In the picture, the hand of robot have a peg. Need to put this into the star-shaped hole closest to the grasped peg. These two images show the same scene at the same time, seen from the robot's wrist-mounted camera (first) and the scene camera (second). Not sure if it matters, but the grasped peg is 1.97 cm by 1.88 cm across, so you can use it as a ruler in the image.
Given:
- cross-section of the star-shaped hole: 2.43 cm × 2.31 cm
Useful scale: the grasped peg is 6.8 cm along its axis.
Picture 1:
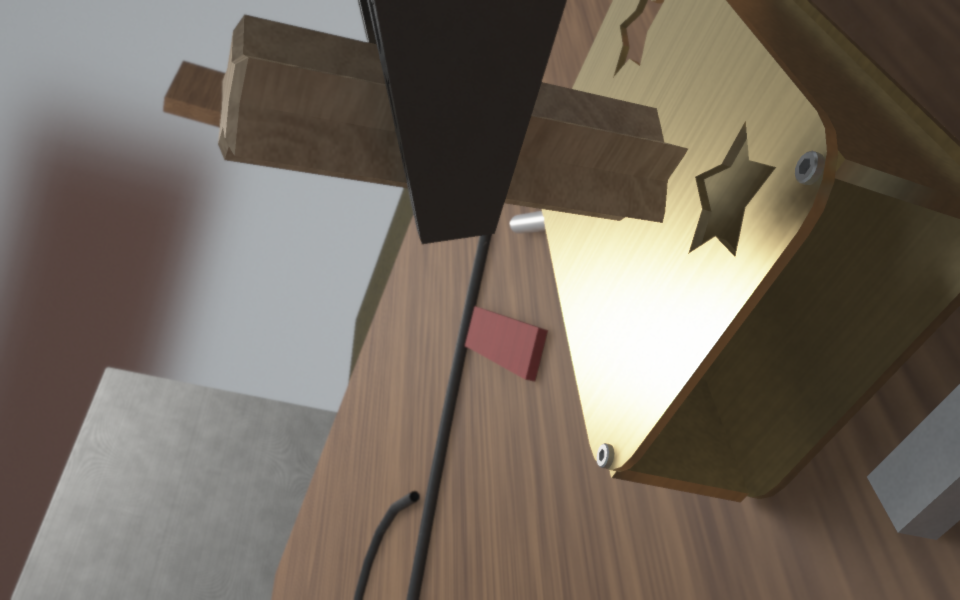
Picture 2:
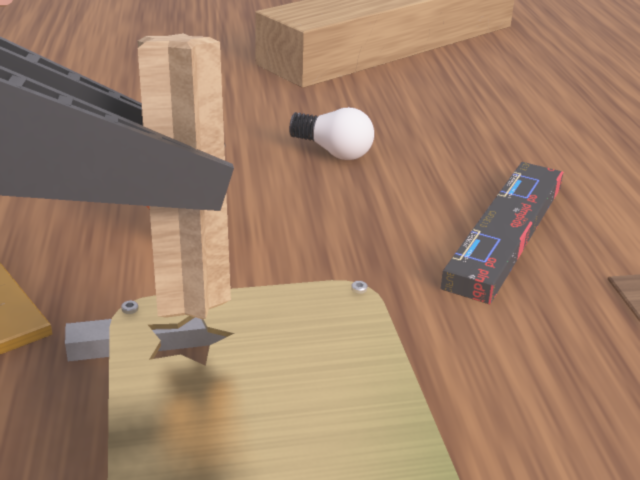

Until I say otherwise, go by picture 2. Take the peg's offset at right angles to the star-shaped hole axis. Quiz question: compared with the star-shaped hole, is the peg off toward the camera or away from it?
Toward it
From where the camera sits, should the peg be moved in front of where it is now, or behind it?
behind
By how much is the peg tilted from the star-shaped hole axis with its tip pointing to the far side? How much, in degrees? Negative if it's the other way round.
-12
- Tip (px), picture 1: [653, 172]
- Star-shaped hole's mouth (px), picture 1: [726, 195]
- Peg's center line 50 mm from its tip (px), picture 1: [360, 117]
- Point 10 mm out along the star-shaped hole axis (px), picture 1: [673, 179]
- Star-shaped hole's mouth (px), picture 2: [187, 337]
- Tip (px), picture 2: [190, 307]
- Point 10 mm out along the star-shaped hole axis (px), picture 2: [185, 307]
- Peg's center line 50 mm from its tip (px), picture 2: [179, 115]
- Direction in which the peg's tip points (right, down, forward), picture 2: [0.00, 0.94, 0.35]
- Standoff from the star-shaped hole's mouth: 12.2 mm
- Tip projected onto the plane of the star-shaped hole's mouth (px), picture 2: [192, 344]
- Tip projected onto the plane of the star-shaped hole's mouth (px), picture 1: [716, 192]
